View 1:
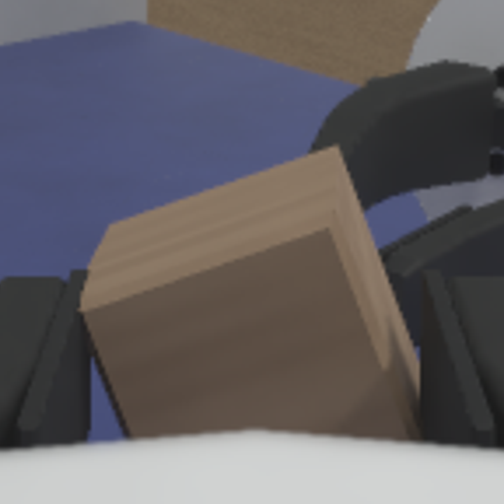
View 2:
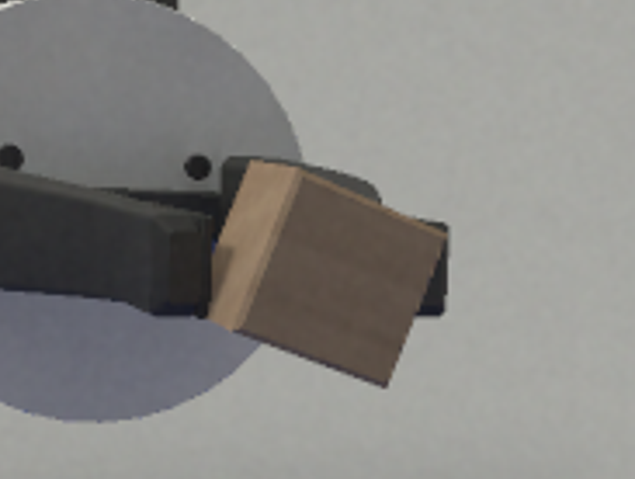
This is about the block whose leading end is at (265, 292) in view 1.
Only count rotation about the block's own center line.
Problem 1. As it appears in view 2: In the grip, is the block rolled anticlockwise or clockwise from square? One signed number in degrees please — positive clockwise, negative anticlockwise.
21

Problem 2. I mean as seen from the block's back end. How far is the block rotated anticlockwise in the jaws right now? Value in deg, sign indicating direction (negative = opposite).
21

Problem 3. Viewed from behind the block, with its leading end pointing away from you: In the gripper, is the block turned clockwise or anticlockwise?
Anticlockwise
